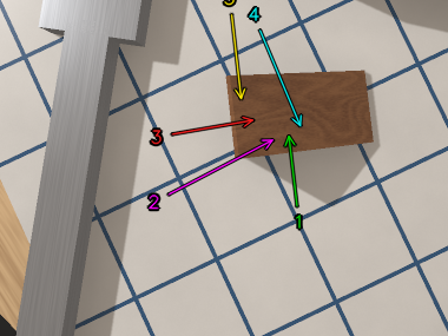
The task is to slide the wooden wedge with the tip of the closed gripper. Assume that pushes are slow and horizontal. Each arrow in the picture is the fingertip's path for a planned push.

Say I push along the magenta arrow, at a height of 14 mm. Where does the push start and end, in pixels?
From (168, 194) to (272, 140)

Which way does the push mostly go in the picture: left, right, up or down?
right

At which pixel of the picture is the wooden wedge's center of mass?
(285, 114)

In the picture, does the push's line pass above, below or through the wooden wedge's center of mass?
Below it

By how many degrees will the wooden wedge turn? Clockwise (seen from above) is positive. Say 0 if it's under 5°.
-14
